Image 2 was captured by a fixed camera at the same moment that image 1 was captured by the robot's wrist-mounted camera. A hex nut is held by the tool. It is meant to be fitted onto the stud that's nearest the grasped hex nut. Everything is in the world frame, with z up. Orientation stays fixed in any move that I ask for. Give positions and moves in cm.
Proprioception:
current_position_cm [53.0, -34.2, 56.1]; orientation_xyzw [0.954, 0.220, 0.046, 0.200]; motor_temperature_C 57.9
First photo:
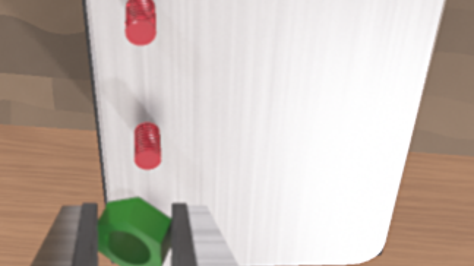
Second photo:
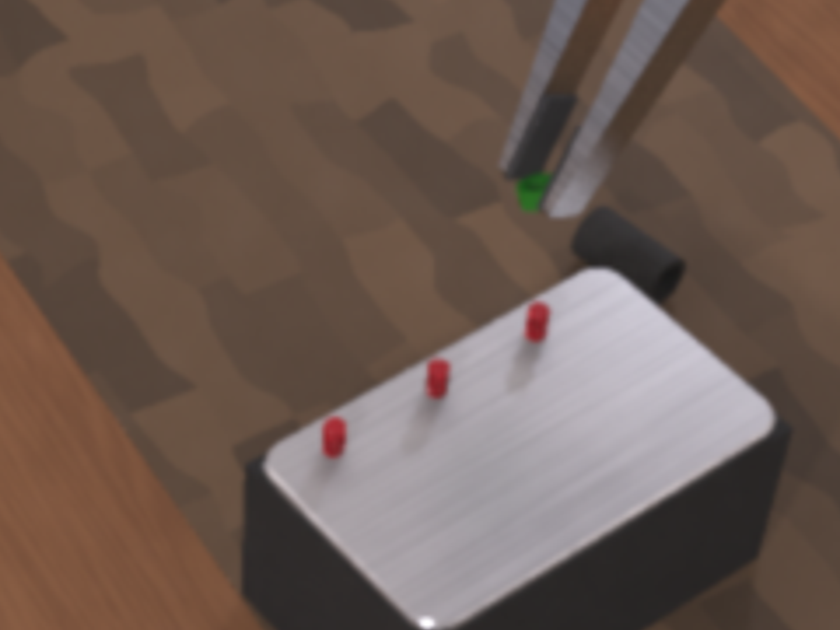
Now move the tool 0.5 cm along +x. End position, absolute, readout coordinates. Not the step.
[53.5, -34.2, 56.1]
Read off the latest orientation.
[0.954, 0.220, 0.046, 0.200]
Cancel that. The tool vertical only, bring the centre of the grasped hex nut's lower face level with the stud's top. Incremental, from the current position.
[0.0, 0.0, -3.9]
